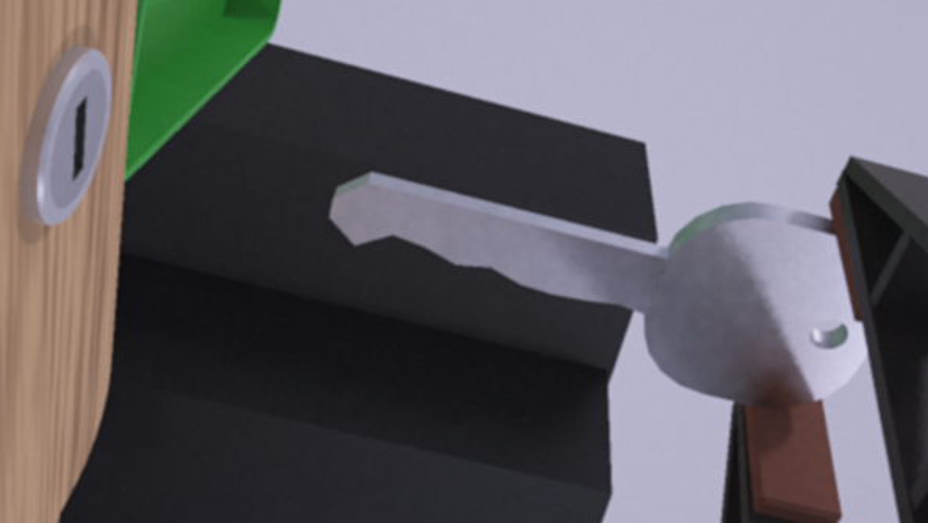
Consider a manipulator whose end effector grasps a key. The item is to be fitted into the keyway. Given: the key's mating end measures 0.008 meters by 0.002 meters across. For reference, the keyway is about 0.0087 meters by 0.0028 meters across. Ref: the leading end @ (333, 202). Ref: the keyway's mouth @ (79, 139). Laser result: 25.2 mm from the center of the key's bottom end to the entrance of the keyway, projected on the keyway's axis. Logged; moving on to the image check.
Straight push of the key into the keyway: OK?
Yes. It's lined up and straight, so slide it straight in.
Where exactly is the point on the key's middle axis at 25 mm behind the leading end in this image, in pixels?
(573, 262)
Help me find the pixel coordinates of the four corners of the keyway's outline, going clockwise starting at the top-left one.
(86, 94), (83, 168), (72, 182), (75, 108)
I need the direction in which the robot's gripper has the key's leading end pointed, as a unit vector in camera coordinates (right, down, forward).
[-0.96, -0.24, -0.12]
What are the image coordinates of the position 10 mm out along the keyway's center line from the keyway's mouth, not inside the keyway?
(181, 164)
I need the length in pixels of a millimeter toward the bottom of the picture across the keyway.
10.2
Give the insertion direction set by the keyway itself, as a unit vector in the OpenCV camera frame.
[-0.96, -0.25, -0.12]
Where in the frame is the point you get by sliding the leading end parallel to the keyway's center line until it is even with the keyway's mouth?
(79, 138)
